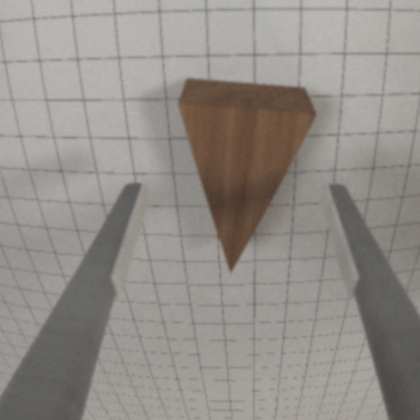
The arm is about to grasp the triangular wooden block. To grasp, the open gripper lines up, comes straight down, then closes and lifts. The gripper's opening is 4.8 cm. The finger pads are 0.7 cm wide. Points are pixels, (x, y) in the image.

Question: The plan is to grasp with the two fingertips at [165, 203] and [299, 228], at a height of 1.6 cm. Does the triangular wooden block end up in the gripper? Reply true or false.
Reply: true
